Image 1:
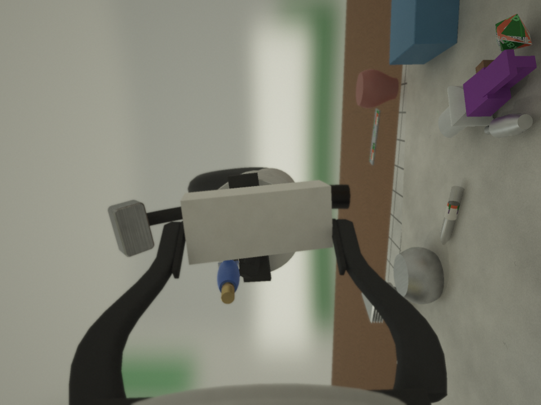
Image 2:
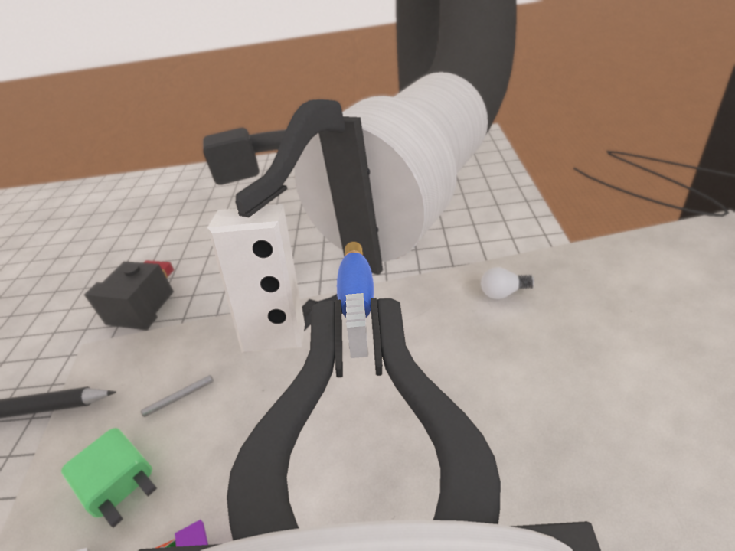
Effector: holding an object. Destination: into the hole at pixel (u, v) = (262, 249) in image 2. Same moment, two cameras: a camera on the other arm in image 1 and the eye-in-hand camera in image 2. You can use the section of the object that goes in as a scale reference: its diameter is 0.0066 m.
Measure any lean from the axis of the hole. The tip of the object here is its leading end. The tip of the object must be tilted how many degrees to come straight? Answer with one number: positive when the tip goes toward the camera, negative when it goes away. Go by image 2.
-2°
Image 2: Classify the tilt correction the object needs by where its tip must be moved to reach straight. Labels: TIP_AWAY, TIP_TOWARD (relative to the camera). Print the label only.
TIP_AWAY
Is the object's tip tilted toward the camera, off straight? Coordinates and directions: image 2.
Yes.
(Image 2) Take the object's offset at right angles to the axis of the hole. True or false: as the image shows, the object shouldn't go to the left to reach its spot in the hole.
False
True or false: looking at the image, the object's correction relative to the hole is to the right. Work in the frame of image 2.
False
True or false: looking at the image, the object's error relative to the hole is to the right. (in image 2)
True
